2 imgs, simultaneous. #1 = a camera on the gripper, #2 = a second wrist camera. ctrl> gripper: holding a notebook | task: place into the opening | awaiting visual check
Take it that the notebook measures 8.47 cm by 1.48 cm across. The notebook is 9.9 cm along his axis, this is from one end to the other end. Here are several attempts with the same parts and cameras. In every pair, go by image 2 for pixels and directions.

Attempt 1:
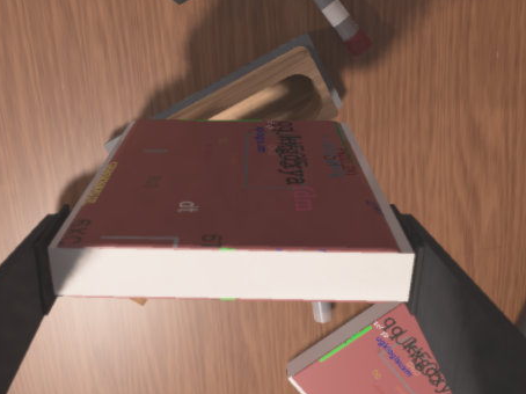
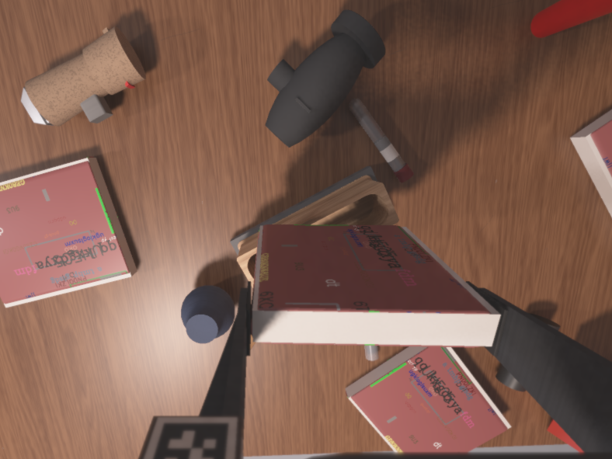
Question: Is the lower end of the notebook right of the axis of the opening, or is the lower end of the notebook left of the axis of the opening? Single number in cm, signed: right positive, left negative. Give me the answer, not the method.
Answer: 0.8
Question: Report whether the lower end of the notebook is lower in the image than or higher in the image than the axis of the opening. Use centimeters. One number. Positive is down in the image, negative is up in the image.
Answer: -0.3
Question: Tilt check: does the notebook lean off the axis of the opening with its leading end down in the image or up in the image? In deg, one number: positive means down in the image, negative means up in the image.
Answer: -6.5
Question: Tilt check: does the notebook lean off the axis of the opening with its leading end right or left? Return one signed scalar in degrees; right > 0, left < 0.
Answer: 0.3
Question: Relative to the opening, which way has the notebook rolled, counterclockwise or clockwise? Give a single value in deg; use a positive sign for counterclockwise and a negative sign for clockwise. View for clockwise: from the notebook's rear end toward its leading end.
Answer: -28.7
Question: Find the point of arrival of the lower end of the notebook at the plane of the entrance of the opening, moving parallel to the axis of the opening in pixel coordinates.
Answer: (329, 235)
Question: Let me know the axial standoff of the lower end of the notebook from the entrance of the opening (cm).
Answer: 0.4

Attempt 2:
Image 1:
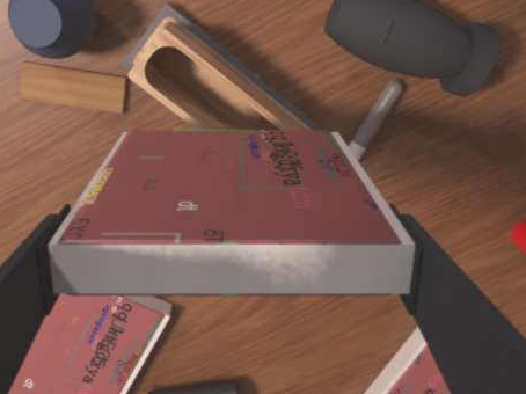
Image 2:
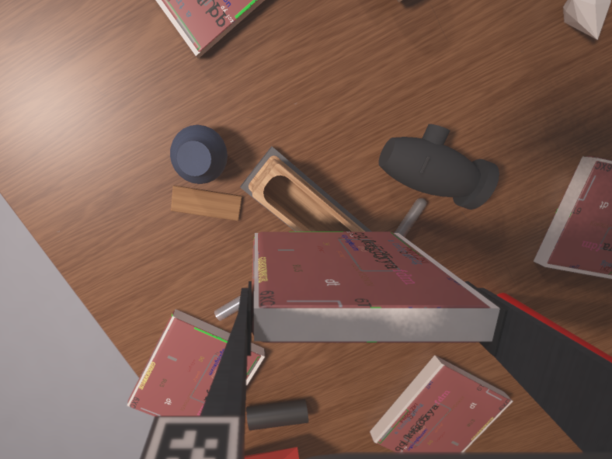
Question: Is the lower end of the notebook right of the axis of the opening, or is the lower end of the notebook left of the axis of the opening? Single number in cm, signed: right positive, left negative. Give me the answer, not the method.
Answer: -0.3
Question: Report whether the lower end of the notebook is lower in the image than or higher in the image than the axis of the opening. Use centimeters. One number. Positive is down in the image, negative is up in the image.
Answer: 0.3
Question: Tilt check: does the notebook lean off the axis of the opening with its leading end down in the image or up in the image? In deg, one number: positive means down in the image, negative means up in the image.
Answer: 0.8
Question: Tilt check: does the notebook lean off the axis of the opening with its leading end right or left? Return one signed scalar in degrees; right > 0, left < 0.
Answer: 1.7
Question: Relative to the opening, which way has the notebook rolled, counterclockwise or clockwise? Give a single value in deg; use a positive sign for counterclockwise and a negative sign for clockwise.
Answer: 38.8
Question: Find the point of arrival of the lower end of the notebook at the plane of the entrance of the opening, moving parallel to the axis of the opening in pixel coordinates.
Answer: (316, 230)
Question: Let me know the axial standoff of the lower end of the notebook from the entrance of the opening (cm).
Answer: 2.9

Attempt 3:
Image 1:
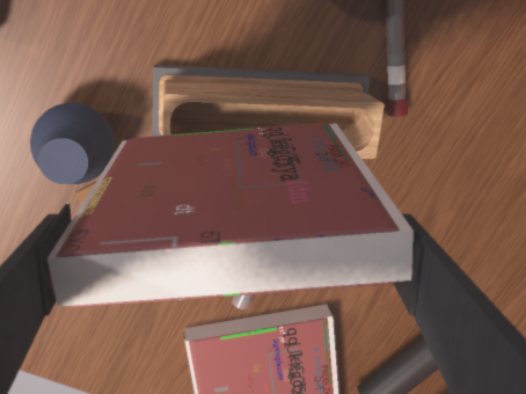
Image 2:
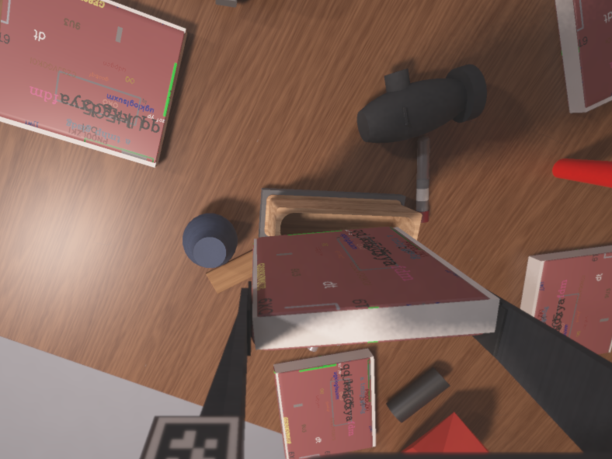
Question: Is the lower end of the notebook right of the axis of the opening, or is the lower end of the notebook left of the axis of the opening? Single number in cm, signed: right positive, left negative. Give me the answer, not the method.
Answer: -2.2
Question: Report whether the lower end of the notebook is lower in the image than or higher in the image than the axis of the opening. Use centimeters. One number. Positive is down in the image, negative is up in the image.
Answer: 0.2
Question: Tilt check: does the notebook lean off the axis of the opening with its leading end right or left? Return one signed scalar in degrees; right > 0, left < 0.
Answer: 5.9
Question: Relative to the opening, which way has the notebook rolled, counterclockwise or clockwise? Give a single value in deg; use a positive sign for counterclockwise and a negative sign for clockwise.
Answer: 8.3
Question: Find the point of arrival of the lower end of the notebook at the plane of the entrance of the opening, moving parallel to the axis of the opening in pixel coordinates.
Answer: (315, 233)
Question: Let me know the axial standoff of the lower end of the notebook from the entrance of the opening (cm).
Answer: 2.3
